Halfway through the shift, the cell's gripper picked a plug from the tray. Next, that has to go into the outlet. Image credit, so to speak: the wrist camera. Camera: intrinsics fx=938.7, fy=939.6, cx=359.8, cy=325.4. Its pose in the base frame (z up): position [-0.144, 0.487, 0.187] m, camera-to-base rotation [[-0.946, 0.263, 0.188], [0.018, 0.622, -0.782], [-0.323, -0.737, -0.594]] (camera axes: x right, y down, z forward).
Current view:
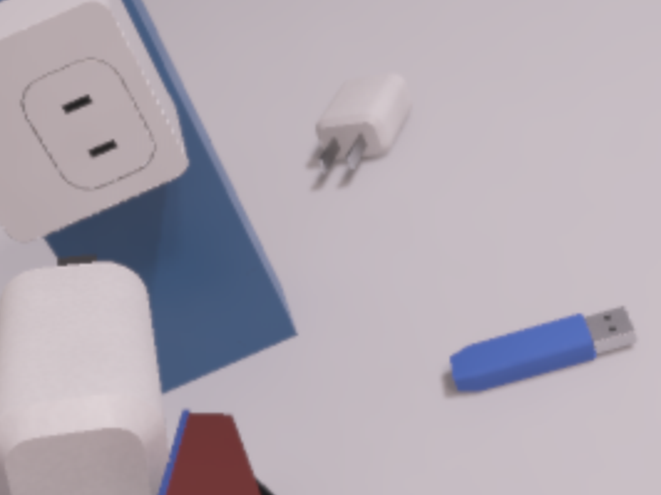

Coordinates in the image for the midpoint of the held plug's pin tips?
(82, 292)

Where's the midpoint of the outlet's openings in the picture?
(90, 127)

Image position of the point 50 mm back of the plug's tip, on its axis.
(86, 483)

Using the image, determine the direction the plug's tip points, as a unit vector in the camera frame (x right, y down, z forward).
[-0.25, -0.51, 0.82]

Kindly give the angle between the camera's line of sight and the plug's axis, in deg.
29 degrees

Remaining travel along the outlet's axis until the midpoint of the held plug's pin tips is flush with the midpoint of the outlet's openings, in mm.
85 mm

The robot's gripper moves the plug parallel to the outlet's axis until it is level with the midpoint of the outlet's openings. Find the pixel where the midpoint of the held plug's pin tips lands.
(82, 112)

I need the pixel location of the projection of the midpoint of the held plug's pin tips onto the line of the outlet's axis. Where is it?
(93, 310)

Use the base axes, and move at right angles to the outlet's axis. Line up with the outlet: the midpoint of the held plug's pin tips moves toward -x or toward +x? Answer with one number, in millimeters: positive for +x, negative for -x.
0

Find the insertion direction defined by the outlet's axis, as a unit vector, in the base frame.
[0.23, -0.97, 0.00]

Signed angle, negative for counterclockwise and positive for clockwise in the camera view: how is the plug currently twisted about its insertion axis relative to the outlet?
21°

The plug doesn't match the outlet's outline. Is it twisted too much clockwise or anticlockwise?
clockwise

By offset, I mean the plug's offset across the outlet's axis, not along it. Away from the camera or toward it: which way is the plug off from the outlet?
toward

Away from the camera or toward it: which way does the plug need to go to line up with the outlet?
away

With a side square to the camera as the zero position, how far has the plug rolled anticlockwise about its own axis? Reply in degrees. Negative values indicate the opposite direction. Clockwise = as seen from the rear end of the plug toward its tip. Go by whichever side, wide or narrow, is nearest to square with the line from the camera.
7

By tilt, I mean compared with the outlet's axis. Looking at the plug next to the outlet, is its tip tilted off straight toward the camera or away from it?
Its tip is tilted off away from the camera.

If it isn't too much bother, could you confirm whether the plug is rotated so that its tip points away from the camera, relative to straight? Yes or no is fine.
Yes

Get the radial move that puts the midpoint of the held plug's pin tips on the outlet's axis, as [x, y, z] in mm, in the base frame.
[0.2, 0.0, -4.1]
